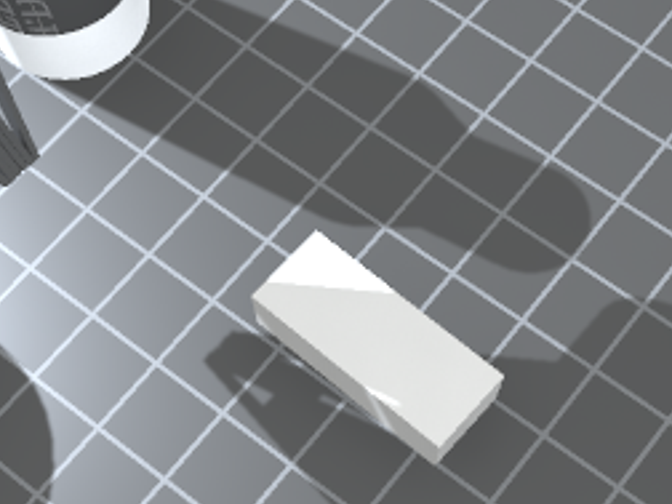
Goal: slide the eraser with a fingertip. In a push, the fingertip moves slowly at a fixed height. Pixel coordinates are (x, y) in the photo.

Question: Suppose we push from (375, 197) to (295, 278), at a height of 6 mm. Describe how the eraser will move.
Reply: It slides, and turns counterclockwise by about 20° (seen from above).
